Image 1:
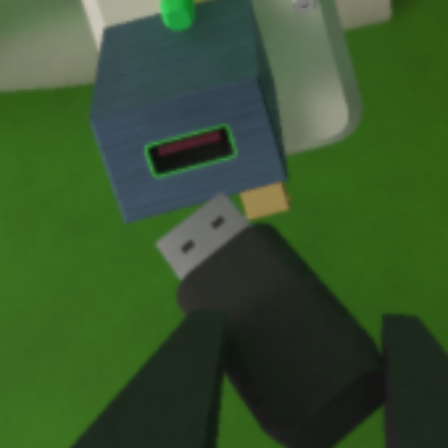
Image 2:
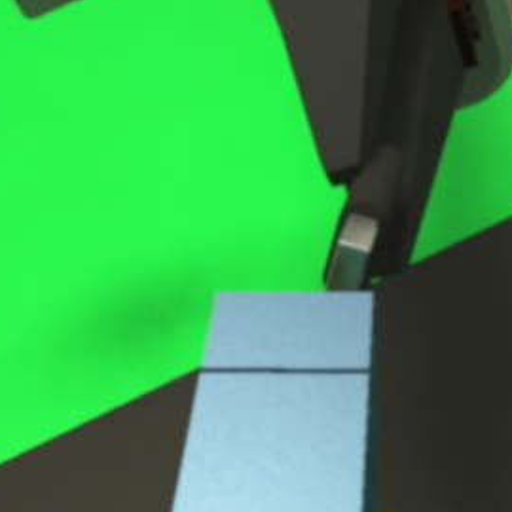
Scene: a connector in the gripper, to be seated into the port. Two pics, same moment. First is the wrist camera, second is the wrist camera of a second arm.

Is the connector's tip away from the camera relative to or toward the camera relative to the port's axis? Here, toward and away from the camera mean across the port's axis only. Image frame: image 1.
away
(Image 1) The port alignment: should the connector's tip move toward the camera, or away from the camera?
toward
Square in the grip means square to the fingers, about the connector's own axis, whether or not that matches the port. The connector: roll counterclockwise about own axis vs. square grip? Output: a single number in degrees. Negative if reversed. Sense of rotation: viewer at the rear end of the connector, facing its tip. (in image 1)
32
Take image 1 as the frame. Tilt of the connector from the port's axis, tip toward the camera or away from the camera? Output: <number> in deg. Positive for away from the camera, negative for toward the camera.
1
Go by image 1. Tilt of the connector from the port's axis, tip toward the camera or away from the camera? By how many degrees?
away, 1°
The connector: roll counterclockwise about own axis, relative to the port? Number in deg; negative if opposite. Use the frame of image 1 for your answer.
16
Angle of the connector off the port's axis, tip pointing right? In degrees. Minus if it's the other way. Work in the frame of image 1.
-20
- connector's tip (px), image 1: [196, 226]
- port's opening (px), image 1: [190, 151]
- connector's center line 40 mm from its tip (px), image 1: [316, 381]
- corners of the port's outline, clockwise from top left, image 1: [146, 147], [226, 125], [235, 154], [155, 176]
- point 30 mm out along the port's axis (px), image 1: [191, 257]
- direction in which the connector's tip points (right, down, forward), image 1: [-0.43, -0.28, 0.86]
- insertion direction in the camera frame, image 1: [-0.09, -0.33, 0.94]
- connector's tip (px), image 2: [343, 284]
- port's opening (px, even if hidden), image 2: [302, 364]
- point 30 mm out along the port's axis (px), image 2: [319, 216]
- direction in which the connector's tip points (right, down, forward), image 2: [-0.09, 0.41, -0.91]
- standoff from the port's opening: 14.8 mm
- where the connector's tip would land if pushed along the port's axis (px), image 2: [336, 362]
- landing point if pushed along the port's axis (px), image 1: [195, 176]
